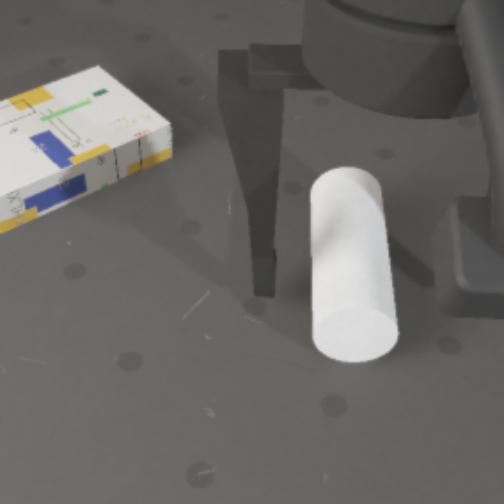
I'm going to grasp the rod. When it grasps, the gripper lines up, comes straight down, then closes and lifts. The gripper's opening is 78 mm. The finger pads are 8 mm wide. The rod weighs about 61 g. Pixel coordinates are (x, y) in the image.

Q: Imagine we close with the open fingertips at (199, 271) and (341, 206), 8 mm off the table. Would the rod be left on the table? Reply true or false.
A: true
